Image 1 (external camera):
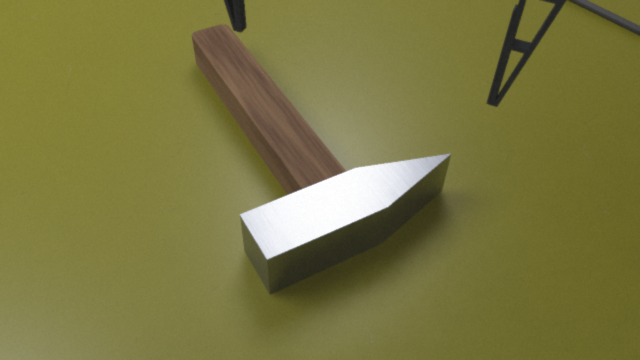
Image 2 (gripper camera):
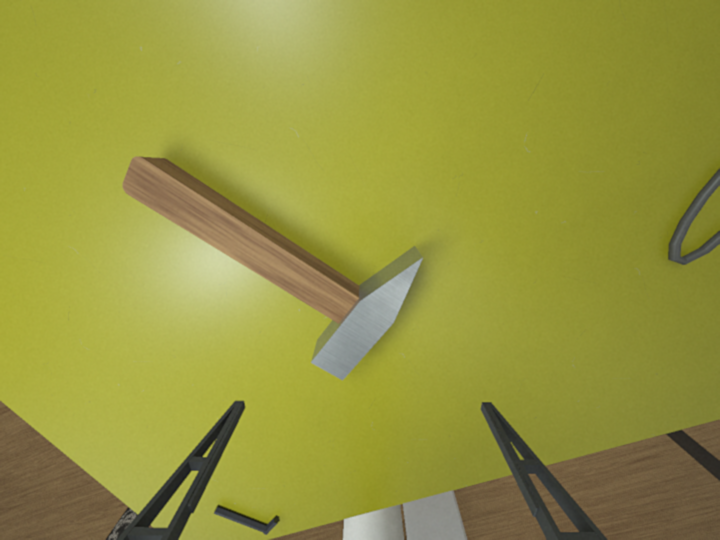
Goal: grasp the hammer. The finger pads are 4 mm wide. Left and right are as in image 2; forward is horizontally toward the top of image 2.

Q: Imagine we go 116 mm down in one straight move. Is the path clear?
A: No.
